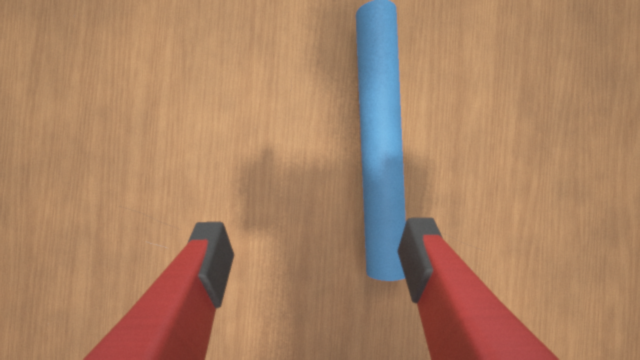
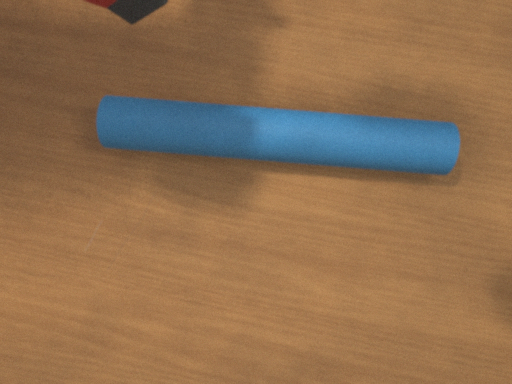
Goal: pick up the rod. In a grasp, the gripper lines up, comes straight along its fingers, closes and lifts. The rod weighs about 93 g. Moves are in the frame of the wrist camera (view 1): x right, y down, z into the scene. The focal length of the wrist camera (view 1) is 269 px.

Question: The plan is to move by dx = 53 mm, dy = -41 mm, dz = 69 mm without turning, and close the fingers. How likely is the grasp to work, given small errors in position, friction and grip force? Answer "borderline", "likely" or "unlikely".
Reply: borderline

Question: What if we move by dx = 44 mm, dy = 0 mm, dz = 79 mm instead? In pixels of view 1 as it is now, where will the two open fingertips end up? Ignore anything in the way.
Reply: (335, 213) and (430, 211)

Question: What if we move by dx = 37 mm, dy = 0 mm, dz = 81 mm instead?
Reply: (324, 212) and (419, 210)

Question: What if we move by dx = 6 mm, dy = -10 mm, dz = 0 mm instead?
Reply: (245, 211) and (416, 207)

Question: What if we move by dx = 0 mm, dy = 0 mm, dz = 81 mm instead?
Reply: (270, 212) and (365, 211)

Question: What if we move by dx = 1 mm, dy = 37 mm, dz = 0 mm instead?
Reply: (233, 340) and (404, 335)

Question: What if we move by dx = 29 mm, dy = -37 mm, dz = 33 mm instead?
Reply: (311, 150) and (440, 148)

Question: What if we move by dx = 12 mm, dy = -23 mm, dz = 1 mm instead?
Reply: (261, 178) and (430, 175)
